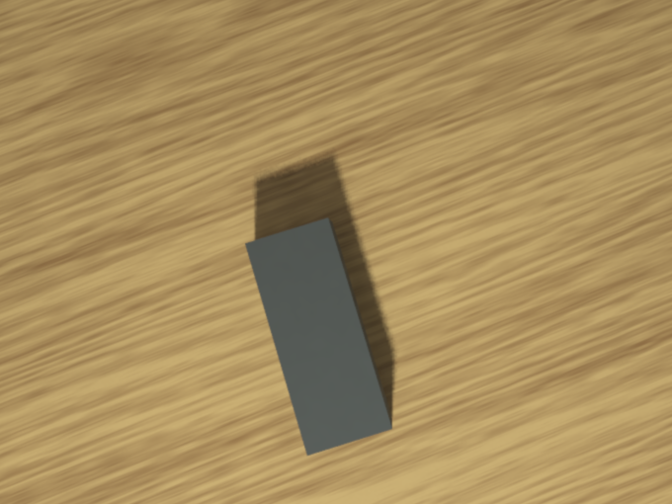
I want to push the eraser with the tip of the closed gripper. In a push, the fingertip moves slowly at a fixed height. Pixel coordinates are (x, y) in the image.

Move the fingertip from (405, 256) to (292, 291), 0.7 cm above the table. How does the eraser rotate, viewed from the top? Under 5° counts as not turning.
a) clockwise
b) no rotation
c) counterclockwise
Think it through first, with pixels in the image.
In the image, it goes mostly left.
The center of mass is at (320, 333).
The push's line passes above the center of mass.
Pushing left, above the center of mass, turns it counterclockwise.
Answer: c
